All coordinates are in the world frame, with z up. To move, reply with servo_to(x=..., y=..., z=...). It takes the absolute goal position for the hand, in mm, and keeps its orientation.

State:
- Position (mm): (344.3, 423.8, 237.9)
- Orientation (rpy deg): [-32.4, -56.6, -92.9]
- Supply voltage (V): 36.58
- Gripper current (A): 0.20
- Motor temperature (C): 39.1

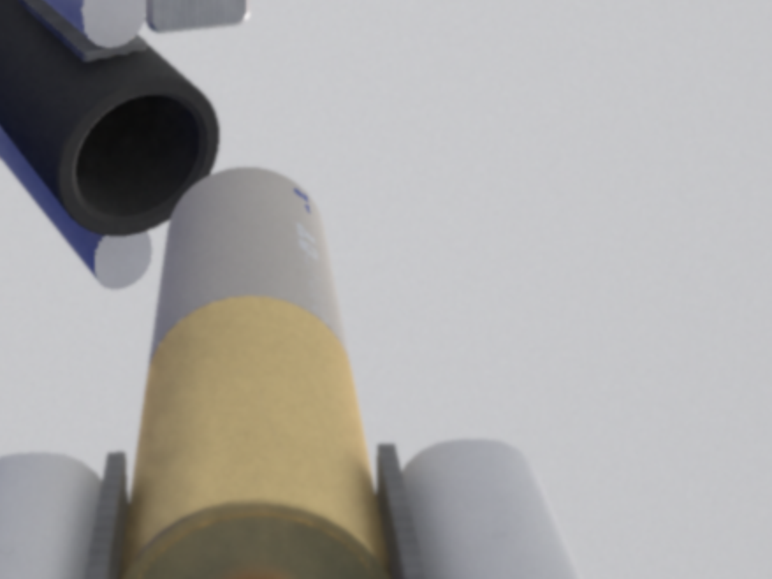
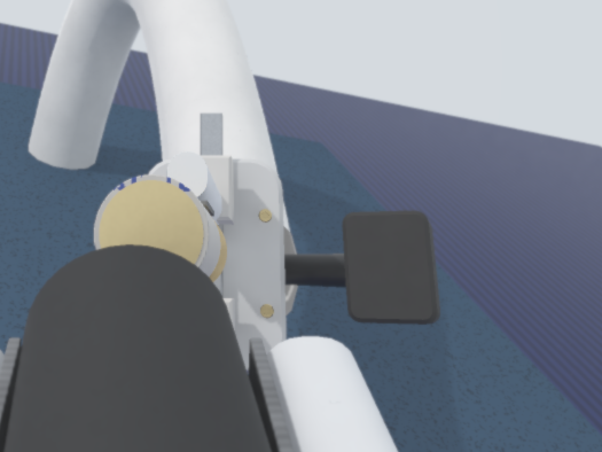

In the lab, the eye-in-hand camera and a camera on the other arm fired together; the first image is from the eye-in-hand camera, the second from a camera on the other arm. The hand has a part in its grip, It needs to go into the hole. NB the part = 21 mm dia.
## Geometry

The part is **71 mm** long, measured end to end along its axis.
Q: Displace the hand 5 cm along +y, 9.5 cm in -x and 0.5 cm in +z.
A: servo_to(x=249.3, y=473.8, z=242.9)
